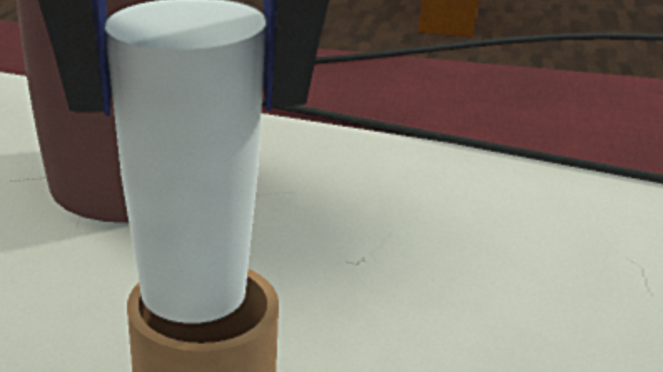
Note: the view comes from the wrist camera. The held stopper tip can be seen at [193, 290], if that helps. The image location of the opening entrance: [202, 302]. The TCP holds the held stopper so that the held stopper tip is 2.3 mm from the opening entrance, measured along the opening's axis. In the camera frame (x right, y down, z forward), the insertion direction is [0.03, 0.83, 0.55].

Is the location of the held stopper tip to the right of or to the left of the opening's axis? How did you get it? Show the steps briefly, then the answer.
Tip at [193, 290], opening at [202, 302]
Gap along the axis ≈ 2.3 mm
Pushed straight in, it lands at [193, 301]
Its miss has a component of 9.2 px to the left
Scale that way ≈ 5.99 px/mm
Offset = 9.2 / 5.99 = 1.5 mm
Final answer: Left
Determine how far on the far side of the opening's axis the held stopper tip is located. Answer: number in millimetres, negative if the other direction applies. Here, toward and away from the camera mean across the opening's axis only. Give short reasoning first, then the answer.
Tip at [193, 290], opening at [202, 302]
Gap along the axis ≈ 2.3 mm
Pushed straight in, it lands at [193, 301]
Its miss has a component of 0.5 px further from the camera
Scale that way ≈ 3.57 px/mm
Offset = 0.5 / 3.57 = 0.1 mm
Final answer: 0.1
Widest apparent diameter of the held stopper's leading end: 104 px
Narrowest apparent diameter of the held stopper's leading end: 61 px
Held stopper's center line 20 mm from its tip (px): [190, 184]
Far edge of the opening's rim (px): [201, 266]
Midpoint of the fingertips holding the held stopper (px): [187, 92]
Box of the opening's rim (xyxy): [138, 266, 267, 343]
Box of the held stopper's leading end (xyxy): [141, 261, 245, 322]
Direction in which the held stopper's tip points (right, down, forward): [0.03, 0.83, 0.55]
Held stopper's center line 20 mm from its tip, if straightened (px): [190, 184]
